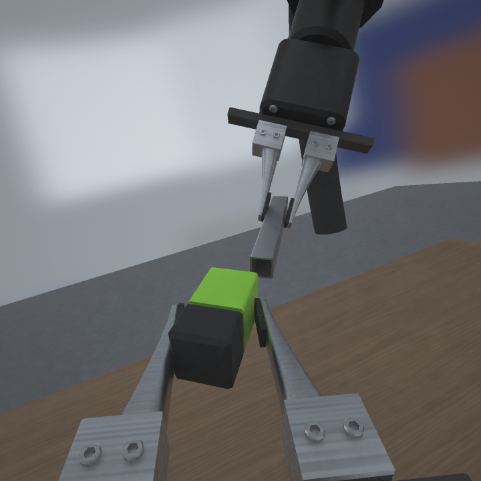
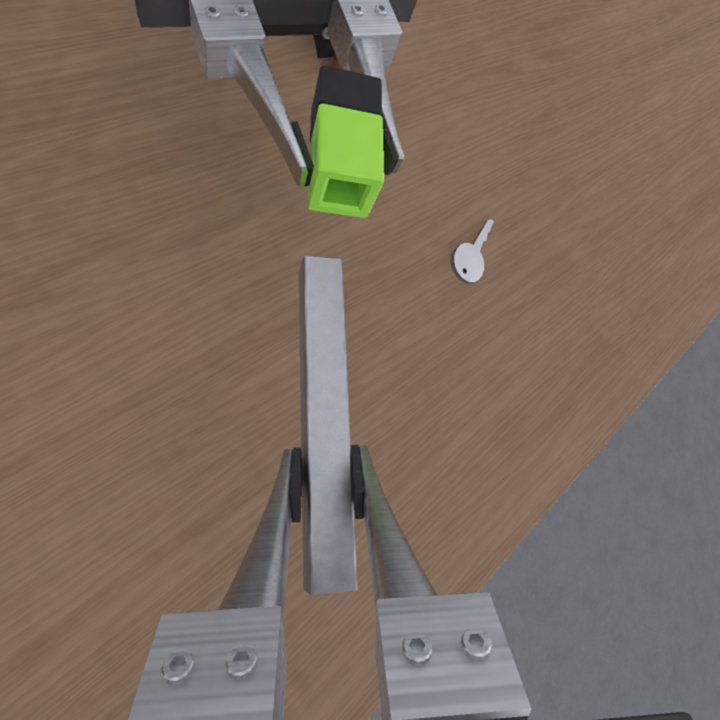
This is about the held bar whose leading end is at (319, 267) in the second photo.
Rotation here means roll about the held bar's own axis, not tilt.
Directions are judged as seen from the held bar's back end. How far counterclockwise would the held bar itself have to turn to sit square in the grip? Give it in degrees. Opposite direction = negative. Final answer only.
12

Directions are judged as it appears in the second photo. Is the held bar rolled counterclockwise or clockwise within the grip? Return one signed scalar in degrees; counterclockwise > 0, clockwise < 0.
-12
